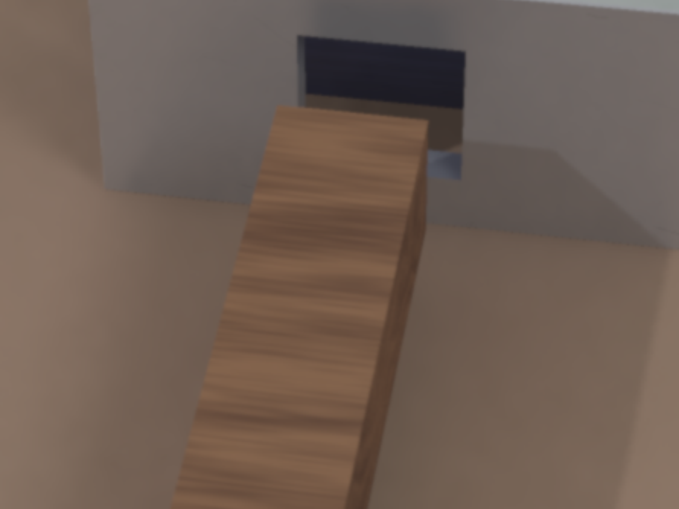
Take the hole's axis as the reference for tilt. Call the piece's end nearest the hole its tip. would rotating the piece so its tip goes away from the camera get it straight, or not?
yes
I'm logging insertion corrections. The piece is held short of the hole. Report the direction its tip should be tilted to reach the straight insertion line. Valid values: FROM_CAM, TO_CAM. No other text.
FROM_CAM
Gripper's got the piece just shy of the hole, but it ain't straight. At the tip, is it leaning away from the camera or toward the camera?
Toward
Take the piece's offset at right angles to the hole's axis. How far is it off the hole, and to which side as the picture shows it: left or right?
2.2 mm to the left
